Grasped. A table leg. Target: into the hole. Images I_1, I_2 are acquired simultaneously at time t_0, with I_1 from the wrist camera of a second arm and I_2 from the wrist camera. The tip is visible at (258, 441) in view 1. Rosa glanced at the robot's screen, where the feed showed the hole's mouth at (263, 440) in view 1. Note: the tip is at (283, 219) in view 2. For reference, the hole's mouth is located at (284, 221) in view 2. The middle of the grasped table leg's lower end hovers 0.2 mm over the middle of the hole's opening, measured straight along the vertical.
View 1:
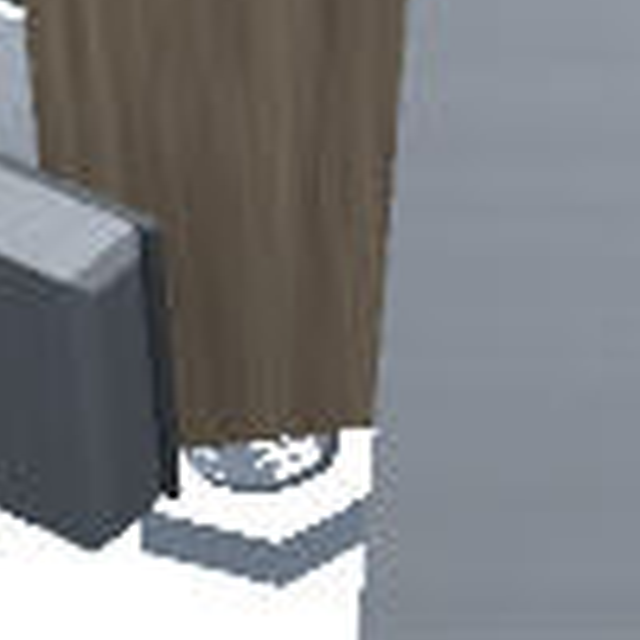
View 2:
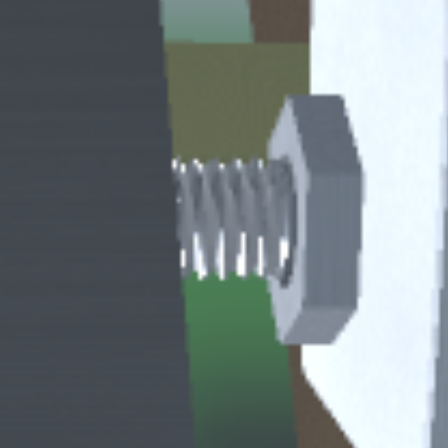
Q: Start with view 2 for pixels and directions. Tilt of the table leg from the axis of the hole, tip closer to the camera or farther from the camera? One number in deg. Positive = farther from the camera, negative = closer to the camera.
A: 0
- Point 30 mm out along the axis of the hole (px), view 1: (238, 92)
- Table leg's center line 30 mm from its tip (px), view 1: (233, 92)
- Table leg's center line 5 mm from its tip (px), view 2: (222, 219)
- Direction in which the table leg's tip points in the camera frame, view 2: [1.00, 0.01, 0.04]
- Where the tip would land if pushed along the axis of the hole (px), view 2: (285, 219)
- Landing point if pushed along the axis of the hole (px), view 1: (258, 443)

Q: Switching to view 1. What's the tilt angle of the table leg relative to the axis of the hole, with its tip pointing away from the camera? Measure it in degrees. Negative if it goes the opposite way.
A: 0
